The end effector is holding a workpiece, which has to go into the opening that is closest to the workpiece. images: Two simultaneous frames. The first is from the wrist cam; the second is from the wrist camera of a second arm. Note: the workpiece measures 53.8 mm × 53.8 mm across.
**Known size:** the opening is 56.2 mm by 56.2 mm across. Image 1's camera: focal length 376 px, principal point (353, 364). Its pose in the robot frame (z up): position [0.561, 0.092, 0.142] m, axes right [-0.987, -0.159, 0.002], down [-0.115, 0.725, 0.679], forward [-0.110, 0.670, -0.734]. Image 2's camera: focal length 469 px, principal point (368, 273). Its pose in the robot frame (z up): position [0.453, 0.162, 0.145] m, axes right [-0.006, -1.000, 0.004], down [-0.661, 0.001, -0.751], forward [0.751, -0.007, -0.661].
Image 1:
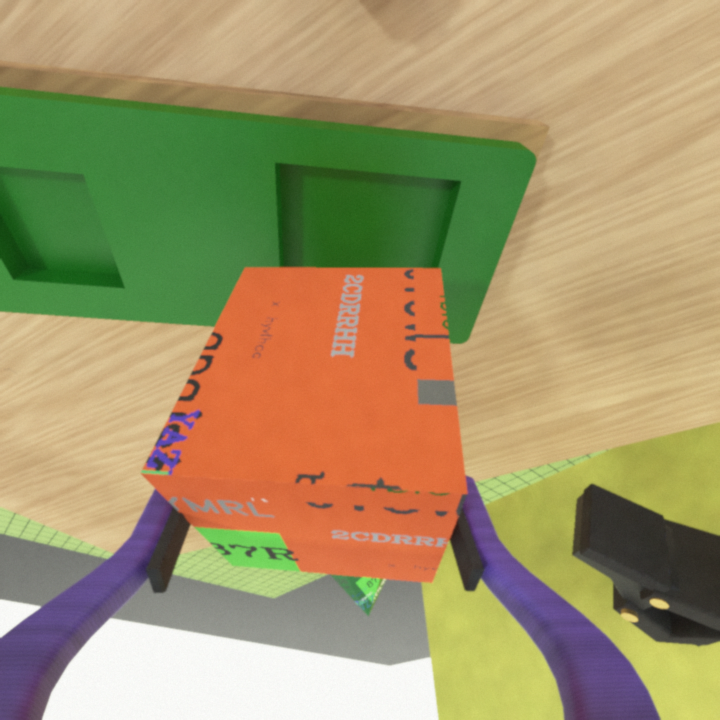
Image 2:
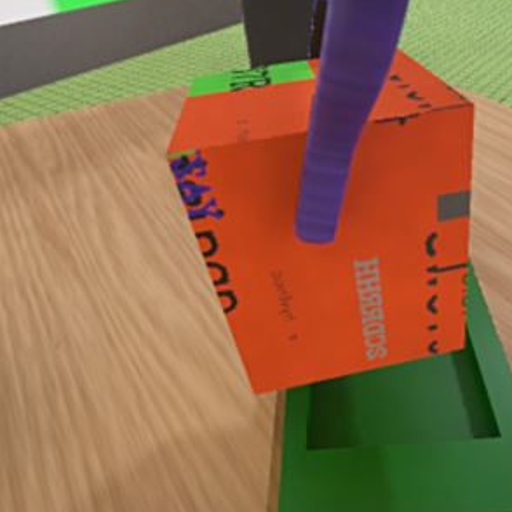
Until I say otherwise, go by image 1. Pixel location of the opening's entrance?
(360, 258)

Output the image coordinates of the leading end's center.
(346, 339)

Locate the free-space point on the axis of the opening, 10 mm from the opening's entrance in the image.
(360, 272)

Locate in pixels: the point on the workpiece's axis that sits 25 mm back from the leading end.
(337, 400)

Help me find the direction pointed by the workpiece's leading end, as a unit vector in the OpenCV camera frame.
[0.09, -0.73, 0.67]

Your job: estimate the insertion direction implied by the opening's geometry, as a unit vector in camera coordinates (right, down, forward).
[0.00, -0.68, 0.73]

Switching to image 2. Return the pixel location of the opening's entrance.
(393, 364)

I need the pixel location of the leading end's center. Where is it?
(344, 304)

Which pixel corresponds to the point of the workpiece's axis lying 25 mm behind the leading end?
(332, 233)

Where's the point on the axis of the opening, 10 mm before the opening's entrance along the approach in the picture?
(394, 345)

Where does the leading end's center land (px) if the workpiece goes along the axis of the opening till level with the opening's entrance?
(346, 359)

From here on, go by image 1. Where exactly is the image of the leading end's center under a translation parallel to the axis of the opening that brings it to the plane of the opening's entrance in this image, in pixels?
(347, 295)

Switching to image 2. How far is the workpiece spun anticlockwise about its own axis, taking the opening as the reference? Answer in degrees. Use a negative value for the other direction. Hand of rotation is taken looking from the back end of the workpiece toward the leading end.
8.0

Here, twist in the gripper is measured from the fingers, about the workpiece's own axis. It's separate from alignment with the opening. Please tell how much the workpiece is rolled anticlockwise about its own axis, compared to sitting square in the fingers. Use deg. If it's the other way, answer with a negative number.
8.4

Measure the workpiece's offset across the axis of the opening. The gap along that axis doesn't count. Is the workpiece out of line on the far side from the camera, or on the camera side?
On the far side from the camera, 1.8 mm.

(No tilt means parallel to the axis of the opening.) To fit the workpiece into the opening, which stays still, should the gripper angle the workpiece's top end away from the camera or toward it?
Angle the top end 4.4 degrees toward the camera.

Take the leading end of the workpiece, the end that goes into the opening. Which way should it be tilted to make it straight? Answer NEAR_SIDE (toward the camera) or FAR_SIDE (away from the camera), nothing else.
FAR_SIDE

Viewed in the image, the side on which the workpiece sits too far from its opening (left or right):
Left

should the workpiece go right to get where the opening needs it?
yes
